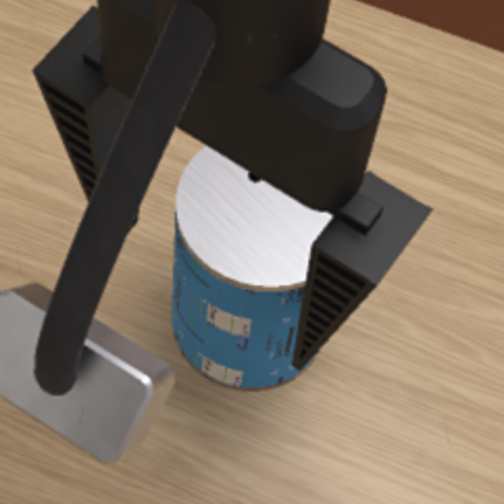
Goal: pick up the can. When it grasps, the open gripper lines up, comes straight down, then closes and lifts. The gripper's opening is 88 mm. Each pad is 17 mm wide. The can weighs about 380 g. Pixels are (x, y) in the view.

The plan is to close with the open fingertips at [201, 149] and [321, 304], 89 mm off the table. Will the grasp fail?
No
